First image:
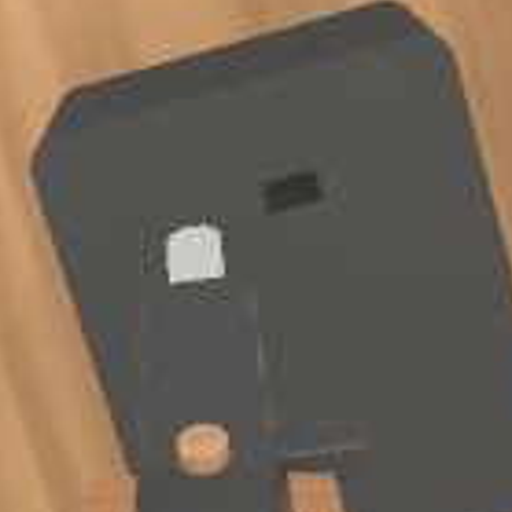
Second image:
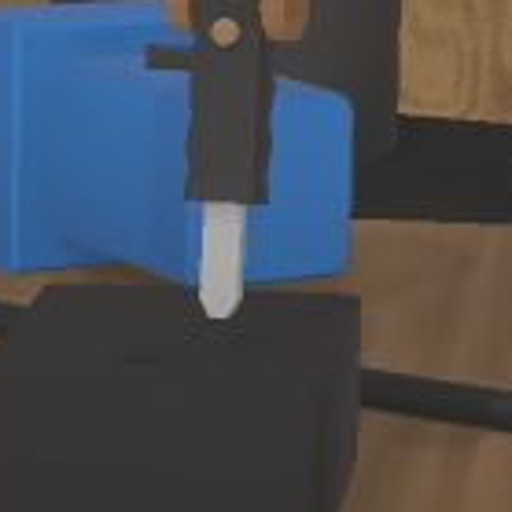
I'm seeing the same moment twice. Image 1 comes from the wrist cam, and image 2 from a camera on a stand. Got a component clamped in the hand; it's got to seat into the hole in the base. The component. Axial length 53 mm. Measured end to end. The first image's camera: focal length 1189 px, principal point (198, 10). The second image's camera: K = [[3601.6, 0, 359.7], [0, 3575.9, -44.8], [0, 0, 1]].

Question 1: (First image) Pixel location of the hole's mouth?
(291, 192)
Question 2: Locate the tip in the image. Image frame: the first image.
(194, 232)
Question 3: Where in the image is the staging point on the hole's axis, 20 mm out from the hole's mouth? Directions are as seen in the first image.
(308, 258)
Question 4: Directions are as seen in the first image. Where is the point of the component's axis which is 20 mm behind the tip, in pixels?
(201, 343)
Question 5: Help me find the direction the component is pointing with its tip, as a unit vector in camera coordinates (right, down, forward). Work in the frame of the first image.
[-0.03, -0.33, 0.94]
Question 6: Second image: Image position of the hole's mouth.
(141, 358)
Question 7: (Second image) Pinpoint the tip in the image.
(219, 318)
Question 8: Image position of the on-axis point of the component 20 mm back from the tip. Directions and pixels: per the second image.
(227, 175)
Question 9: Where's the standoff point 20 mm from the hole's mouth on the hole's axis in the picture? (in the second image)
(143, 219)
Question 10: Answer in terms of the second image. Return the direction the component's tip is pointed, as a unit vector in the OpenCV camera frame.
[-0.05, 1.00, -0.05]
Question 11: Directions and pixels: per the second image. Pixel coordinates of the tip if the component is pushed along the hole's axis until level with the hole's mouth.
(218, 363)
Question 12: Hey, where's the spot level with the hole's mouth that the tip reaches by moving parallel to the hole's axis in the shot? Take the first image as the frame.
(194, 212)
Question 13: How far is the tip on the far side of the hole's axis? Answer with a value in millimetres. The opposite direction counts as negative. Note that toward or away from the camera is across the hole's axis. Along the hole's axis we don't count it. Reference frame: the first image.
1.0
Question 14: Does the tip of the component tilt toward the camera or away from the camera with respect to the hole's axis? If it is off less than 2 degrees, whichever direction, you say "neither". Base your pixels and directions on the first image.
toward
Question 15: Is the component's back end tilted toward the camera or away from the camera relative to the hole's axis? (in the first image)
away
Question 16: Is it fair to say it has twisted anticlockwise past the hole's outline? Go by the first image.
No
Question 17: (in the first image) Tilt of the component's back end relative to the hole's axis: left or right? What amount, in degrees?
right, 1 degree
